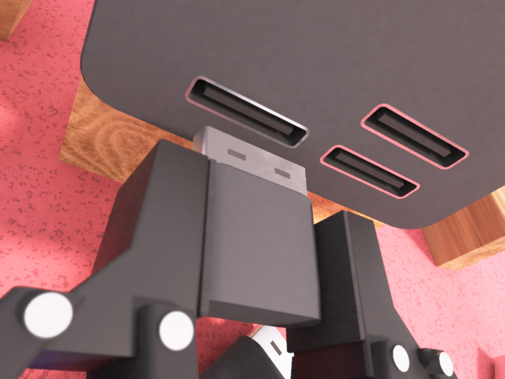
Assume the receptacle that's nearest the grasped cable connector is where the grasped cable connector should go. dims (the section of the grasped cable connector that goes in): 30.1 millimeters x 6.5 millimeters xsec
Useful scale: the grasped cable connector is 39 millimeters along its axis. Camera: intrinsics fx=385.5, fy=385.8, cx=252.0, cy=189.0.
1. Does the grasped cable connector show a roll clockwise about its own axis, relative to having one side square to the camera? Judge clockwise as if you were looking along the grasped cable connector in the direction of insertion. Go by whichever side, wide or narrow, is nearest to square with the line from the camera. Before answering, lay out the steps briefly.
Across its leading end, its midline runs from (198, 131) to (298, 173)
Square to the camera, that would run from (191, 154) to (313, 153)
So it's rolled about 36° clockwise
Answer: Yes

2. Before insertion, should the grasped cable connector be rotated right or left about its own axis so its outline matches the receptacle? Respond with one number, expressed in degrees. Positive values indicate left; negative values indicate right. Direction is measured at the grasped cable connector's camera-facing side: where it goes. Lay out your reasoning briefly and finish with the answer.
Across its leading end, its midline runs from (198, 131) to (298, 173)
Matched to the receptacle, that would run from (195, 134) to (301, 171)
So it's rolled about 6° right
Answer: 6

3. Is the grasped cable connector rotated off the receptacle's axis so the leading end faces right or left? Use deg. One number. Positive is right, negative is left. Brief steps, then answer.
Leading end at (252, 154)
30 mm back along its center line: (252, 272)
If it were straight, that would be at (245, 264)
The difference has a component of 7.9 px right
At about 4.96 px/mm, that's 7.9 / 4.96 = 1.6 mm
Its tail end leans asin(1.6 / 30) = 3° that way, so its leading end points left
Answer: -3

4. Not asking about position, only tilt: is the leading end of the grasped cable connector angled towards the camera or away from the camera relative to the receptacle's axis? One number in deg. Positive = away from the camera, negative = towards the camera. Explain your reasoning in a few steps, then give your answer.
Leading end at (252, 154)
30 mm back along its center line: (252, 272)
If it were straight, that would be at (245, 264)
The difference has a component of 9.1 px away from the camera
At about 2.29 px/mm, that's 9.1 / 2.29 = 4.0 mm
Its tail end leans asin(4.0 / 30) = 8° that way, so its leading end points towards the camera
Answer: -8

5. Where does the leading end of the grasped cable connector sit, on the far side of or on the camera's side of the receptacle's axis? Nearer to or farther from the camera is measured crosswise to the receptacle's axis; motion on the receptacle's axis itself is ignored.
Far side

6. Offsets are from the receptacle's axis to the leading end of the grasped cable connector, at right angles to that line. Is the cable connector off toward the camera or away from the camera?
away from the camera

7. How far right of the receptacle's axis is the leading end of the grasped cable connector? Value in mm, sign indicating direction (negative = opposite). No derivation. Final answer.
1.3

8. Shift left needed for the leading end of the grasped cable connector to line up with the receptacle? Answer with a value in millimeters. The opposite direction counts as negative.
1.3

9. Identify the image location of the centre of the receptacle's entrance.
(249, 115)

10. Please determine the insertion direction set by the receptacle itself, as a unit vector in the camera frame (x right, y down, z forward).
[0.04, -0.78, 0.62]

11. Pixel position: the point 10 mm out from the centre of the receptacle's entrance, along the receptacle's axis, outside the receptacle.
(247, 144)

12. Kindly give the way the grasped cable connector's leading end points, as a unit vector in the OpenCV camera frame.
[0.00, -0.86, 0.51]

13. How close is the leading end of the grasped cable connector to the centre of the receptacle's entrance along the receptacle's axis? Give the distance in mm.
6.7 mm

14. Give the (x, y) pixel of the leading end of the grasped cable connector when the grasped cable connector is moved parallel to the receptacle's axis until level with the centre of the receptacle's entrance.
(253, 135)
